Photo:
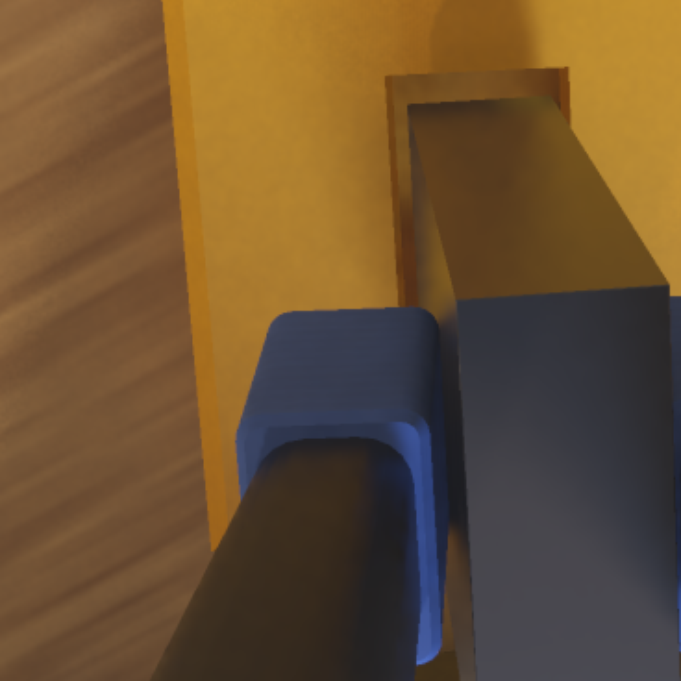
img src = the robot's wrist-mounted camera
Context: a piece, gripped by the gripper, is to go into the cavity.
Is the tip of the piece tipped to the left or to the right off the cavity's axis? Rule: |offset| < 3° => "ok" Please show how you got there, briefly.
Tip at x=488, y=287
30 mm back along its center line: x=533, y=431
If it were straight, that would be at x=500, y=457
The difference has a component of 34.5 px to the right
At about 17.4 px/mm, that's 34.5 / 17.4 = 2.0 mm
Its rear end leans asin(2.0 / 30) = 4° that way, so its tip points to the left
=> Left
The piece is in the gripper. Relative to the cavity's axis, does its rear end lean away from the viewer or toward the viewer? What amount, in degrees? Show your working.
Tip at x=488, y=287
30 mm back along its center line: x=533, y=431
If it were straight, that would be at x=500, y=457
The difference has a component of 22.7 px toward the viewer
At about 16.1 px/mm, that's 22.7 / 16.1 = 1.4 mm
Its rear end leans asin(1.4 / 30) = 3° that way, so its tip points away from the viewer
=> Toward, 3°
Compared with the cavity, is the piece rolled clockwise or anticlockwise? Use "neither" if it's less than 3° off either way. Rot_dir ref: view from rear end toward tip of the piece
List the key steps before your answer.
Across its tip, its midline runs from x=417, y=292 to x=558, y=282
Matched to the cavity, that would run from x=417, y=292 to x=558, y=282
So it's rolled about 0°
=> neither
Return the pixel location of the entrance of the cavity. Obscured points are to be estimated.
x=486, y=273
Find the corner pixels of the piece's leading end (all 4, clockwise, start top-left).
x=406, y=104, x=550, y=95, x=565, y=461, x=427, y=472
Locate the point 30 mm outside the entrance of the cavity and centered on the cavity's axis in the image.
x=497, y=436
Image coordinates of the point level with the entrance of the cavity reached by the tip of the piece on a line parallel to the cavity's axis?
x=487, y=273
